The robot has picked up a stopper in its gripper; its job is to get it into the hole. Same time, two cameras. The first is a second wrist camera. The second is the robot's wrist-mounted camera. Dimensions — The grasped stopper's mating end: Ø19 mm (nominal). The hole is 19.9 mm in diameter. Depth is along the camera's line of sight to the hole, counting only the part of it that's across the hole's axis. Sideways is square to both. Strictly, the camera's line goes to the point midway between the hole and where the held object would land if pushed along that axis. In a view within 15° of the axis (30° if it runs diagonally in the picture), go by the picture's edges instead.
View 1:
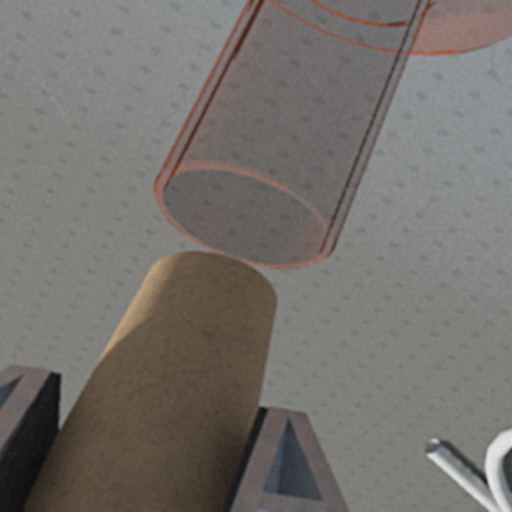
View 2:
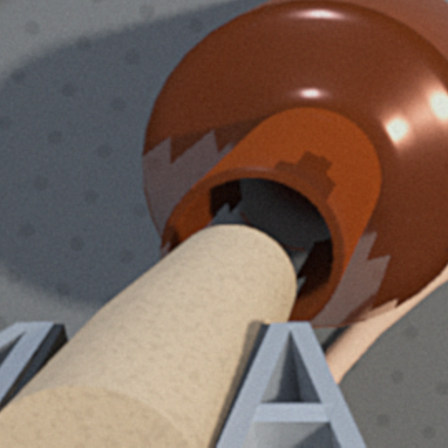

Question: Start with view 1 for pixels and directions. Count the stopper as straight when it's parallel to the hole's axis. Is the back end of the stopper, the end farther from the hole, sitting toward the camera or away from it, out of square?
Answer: Toward the camera
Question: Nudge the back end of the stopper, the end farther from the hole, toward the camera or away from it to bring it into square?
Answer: Away from it
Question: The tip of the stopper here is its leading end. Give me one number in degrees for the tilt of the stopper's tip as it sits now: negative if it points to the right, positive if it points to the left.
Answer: +3°
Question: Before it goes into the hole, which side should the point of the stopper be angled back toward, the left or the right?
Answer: It should be angled back toward the right.
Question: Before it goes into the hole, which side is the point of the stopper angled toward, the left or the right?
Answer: It's angled toward the left.
